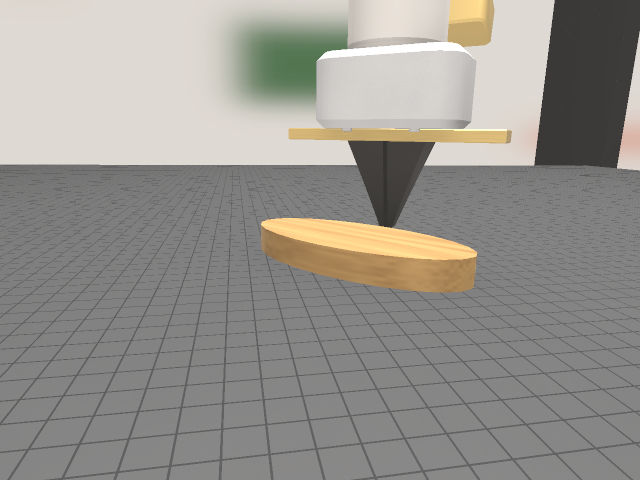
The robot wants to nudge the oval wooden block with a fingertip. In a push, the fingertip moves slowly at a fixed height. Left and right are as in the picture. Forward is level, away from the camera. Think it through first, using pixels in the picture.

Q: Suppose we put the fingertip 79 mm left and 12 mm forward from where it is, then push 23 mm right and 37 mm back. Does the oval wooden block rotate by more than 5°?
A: Center of mass: (354, 248)
Path: (244, 220) to (279, 235)
Looking along the push, its line passes 21 mm right of the center of mass.
Pushing on the right turns it counterclockwise.
Answer: Yes
